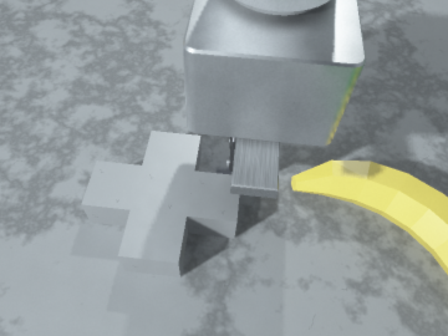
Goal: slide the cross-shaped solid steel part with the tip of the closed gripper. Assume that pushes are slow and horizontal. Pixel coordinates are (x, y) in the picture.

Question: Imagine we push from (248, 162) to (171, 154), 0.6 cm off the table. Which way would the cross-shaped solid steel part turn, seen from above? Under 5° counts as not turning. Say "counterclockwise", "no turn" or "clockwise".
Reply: counterclockwise
